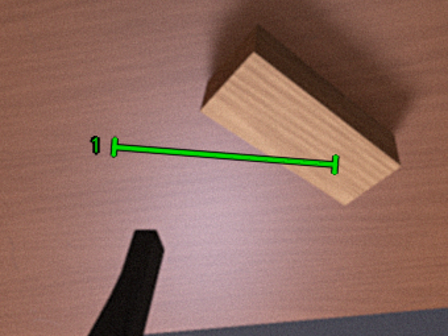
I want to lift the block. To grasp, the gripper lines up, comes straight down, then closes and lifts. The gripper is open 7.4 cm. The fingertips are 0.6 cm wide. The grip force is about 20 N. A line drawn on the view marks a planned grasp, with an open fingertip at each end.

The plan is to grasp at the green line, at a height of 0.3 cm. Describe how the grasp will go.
A finger hits the block on the way in.
